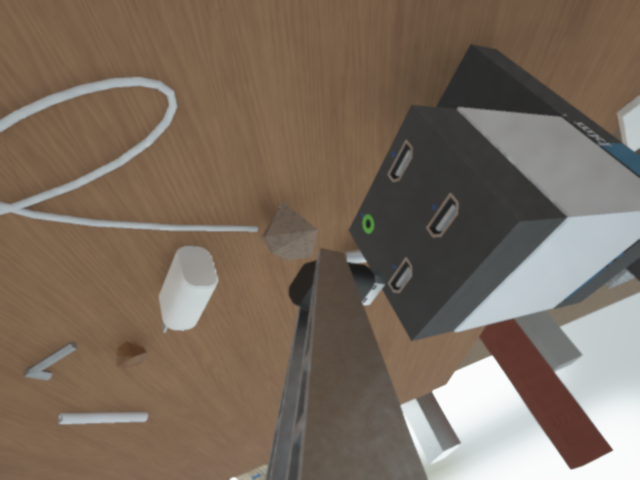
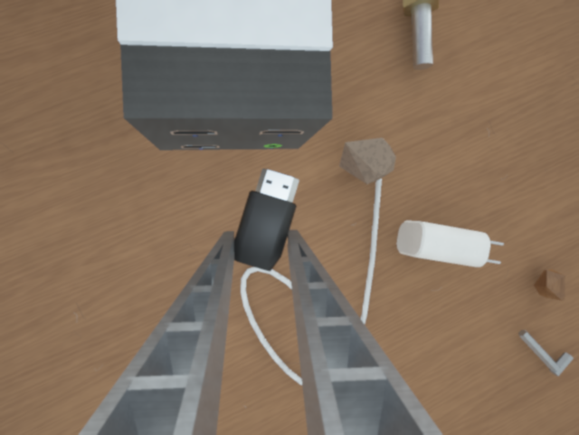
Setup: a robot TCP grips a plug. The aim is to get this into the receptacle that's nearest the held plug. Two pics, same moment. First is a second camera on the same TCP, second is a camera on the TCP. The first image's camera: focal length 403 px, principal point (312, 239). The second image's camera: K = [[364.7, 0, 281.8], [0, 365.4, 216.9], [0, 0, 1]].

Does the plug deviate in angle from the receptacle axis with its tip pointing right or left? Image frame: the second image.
Right

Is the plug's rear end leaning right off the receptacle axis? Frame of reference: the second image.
No

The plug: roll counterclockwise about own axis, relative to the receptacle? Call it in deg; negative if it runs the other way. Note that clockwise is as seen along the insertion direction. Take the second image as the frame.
+10

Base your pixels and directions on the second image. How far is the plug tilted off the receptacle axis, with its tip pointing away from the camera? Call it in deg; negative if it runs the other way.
+4

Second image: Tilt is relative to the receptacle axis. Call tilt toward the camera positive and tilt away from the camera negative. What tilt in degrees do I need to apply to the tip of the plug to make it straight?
+4°

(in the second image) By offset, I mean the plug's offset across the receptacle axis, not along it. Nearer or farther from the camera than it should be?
nearer

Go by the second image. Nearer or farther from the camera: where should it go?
farther

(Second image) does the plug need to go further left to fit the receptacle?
no
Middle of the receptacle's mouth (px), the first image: (401, 277)
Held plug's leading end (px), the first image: (374, 290)
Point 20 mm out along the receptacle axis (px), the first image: (357, 284)
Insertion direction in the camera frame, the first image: [0.89, -0.08, 0.45]
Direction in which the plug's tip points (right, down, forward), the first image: [0.74, 0.14, 0.66]
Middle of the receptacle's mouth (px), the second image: (282, 132)
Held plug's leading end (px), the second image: (280, 174)
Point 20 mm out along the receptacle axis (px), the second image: (283, 185)
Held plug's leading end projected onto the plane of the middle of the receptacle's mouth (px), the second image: (279, 129)
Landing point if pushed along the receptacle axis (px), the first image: (409, 284)

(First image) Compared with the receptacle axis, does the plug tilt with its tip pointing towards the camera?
No

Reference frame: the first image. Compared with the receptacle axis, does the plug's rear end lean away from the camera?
No

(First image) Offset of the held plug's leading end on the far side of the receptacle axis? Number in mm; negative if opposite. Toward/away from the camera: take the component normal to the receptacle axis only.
-4

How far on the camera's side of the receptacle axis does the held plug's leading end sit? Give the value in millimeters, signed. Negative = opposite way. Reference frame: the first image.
+4
